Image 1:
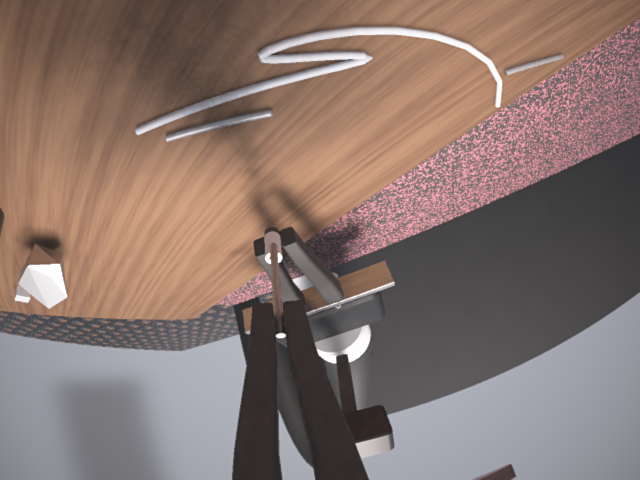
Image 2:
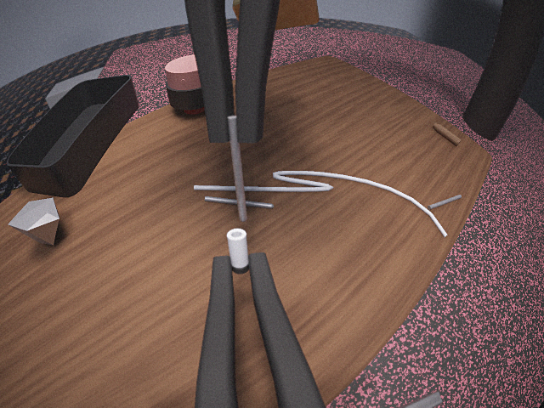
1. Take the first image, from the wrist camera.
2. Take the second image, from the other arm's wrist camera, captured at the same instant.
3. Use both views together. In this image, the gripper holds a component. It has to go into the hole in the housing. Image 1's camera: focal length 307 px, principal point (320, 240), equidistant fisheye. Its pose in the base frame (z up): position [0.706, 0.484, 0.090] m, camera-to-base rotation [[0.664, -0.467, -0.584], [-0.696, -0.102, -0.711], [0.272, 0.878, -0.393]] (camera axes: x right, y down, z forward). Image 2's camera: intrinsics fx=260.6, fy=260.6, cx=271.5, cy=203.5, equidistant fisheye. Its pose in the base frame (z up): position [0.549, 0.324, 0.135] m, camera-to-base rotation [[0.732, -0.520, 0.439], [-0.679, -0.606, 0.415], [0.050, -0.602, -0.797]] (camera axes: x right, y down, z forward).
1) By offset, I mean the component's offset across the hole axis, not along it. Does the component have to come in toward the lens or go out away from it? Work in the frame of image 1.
out
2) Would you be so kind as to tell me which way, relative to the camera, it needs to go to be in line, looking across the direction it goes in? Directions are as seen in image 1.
Away from the camera
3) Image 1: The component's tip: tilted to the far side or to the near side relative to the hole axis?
near side
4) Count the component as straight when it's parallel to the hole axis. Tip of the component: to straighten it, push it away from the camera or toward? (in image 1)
Away
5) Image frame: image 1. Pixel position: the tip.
(273, 243)
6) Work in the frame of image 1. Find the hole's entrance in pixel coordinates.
(273, 258)
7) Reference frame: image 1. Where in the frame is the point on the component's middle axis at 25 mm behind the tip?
(275, 280)
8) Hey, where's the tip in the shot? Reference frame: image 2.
(243, 221)
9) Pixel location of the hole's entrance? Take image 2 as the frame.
(236, 233)
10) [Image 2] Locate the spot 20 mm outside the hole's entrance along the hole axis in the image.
(232, 197)
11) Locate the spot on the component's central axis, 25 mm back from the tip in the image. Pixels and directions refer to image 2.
(238, 178)
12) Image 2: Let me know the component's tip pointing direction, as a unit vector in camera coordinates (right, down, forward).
[0.04, 0.84, 0.54]
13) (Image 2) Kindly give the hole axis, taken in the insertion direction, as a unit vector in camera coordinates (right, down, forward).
[0.02, 0.88, 0.47]
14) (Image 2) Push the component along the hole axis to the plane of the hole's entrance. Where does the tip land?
(243, 221)
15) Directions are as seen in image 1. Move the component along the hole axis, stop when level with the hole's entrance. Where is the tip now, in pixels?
(273, 243)
